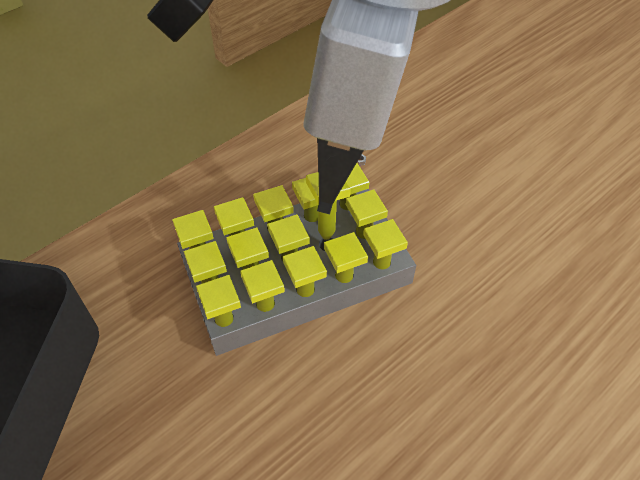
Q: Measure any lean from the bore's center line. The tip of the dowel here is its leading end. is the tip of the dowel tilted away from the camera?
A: no
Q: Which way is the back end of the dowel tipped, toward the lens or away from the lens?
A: Away from the lens
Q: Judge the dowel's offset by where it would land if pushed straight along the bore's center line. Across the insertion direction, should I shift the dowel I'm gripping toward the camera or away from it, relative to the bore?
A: I should shift it away from the camera.
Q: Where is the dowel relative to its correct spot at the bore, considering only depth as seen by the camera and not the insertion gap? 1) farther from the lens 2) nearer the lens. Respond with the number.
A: 2
